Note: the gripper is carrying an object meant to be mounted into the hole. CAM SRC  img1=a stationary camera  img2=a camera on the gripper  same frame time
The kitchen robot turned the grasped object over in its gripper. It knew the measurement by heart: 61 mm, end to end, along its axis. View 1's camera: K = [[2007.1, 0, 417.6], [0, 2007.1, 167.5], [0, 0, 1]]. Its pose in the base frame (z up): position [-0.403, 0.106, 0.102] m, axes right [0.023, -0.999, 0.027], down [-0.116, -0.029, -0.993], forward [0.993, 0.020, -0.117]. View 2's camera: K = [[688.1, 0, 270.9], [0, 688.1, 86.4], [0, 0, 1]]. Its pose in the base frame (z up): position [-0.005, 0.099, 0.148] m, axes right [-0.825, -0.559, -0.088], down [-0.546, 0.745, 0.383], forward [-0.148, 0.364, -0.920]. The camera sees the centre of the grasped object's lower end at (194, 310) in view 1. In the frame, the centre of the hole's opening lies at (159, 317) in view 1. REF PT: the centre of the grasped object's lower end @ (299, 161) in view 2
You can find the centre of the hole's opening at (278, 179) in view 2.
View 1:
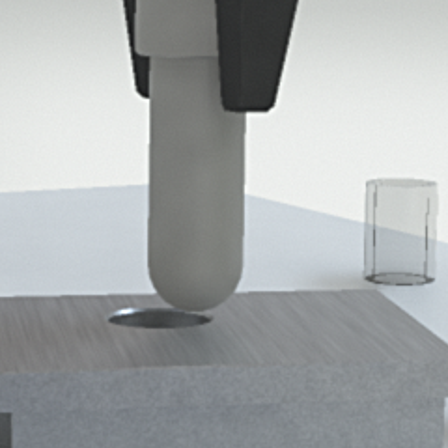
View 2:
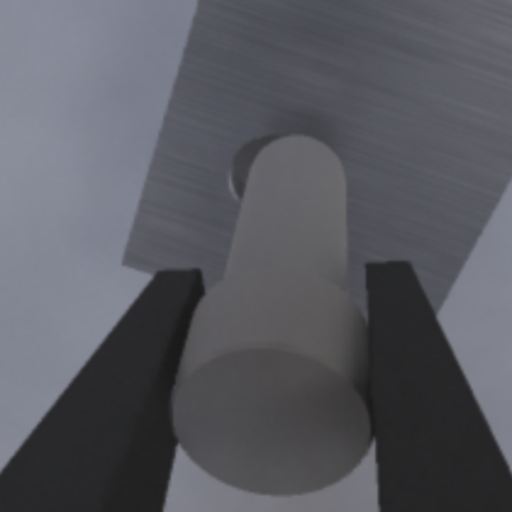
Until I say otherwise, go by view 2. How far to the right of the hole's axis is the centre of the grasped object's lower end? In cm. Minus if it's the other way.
0.36
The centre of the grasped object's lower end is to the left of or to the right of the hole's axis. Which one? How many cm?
Right, 0.36 cm
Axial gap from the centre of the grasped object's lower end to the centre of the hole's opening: 0.17 cm
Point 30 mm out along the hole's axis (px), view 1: (161, 157)
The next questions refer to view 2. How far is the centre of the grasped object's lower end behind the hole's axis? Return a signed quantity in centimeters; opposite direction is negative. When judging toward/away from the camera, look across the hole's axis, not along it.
-0.56
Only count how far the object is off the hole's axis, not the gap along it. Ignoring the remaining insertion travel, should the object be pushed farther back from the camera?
Yes.
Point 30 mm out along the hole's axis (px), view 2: (263, 275)
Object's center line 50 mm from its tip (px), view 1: (198, 41)
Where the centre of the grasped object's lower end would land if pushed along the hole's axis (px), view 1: (194, 319)
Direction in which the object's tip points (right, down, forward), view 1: [-0.03, 0.99, 0.11]
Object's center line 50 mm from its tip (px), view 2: (278, 351)
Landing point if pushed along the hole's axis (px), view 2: (299, 156)
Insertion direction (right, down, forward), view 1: [-0.03, 0.99, 0.12]
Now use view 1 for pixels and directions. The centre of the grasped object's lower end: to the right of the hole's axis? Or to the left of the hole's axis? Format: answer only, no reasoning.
Right
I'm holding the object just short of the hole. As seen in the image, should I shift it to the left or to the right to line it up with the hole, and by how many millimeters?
To the left, 6.5 mm
